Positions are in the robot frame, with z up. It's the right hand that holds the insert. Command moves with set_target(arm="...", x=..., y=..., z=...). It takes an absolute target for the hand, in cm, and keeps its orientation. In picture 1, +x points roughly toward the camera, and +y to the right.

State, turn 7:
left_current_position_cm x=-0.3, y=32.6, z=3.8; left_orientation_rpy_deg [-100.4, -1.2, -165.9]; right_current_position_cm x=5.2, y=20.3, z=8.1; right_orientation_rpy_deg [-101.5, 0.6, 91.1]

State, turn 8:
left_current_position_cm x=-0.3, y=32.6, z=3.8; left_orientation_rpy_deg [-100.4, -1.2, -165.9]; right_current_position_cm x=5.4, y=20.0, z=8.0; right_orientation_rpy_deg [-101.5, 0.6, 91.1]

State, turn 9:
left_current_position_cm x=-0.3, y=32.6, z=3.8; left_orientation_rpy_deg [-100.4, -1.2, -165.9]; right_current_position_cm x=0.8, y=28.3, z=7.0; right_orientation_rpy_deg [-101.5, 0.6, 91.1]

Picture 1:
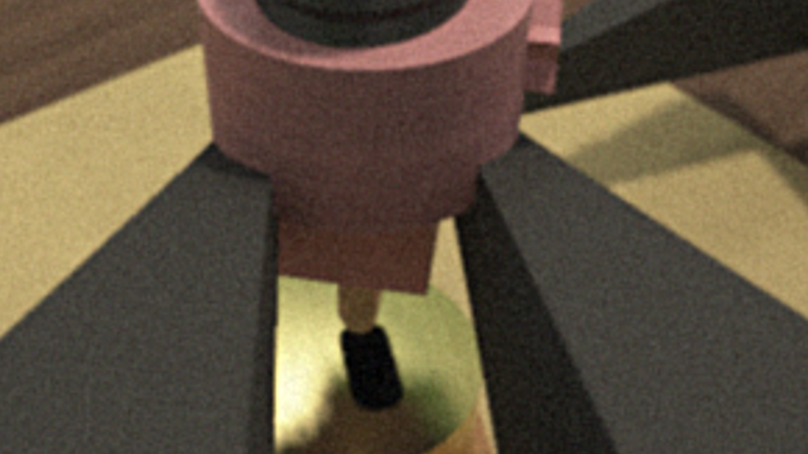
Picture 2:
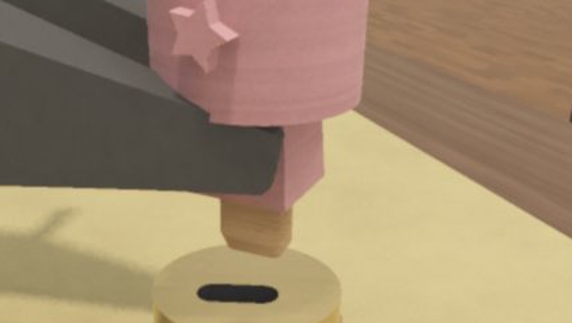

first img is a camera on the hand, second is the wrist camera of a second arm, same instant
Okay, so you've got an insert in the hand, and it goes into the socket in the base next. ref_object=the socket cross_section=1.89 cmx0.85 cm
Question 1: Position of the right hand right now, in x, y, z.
x=0.8, y=28.3, z=7.0

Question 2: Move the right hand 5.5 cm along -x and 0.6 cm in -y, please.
set_target(arm="right", x=-4.7, y=27.7, z=7.0)

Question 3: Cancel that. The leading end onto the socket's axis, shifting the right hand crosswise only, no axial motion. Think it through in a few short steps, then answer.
Now at x=0.8, y=28.3, z=7.0
Move by x=0.4, y=0.1, z=0.0
x: 0.8 + 0.4 = 1.2
y: 28.3 + 0.1 = 28.4
z: 7.0 + 0.0 = 7.0
Answer: set_target(arm="right", x=1.2, y=28.4, z=7.0)
